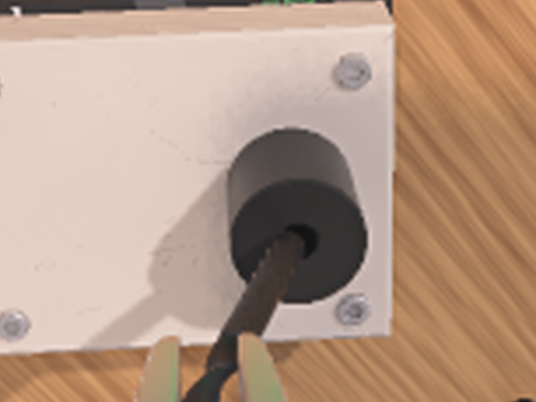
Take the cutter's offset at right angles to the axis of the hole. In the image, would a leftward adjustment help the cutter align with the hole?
No

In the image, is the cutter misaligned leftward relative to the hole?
Yes

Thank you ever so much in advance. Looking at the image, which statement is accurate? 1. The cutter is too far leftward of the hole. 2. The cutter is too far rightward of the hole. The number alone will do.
1

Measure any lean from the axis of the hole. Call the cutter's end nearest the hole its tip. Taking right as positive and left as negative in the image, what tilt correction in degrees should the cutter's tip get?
-15.8°

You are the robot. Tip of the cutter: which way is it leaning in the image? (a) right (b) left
a

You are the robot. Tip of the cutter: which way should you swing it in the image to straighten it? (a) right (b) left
b

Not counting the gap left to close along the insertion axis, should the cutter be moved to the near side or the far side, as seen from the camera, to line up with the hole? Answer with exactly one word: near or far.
far

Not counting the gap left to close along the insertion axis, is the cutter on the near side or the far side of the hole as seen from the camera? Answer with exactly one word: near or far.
near
